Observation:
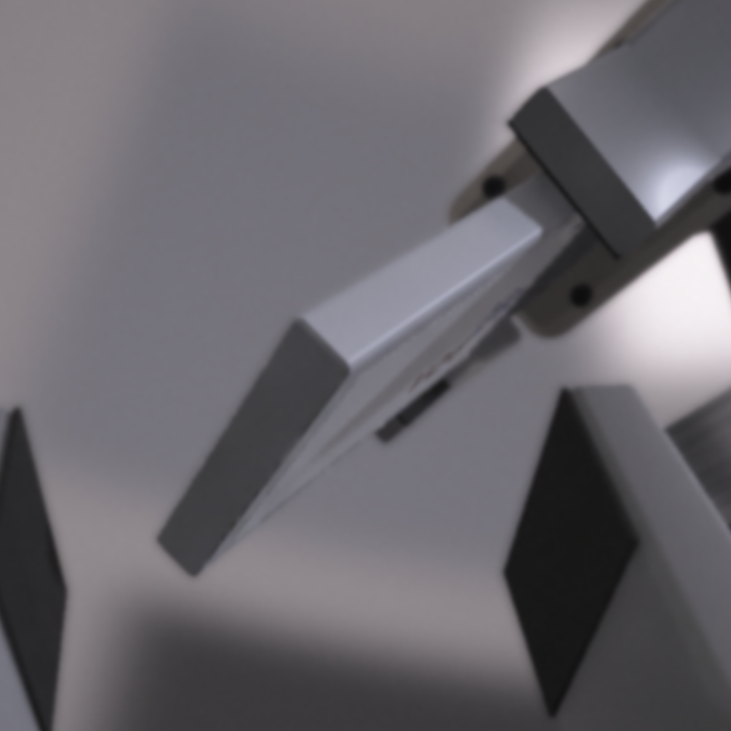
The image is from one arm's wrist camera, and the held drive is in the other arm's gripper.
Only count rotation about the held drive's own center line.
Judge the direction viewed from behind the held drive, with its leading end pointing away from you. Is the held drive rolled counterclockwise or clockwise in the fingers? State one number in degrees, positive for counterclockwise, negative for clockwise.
-8
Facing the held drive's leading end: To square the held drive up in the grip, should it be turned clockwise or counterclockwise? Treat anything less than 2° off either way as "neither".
clockwise
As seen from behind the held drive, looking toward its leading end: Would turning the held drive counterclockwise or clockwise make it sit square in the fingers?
counterclockwise
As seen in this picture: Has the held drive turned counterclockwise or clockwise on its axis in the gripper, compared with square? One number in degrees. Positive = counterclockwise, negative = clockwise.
+8
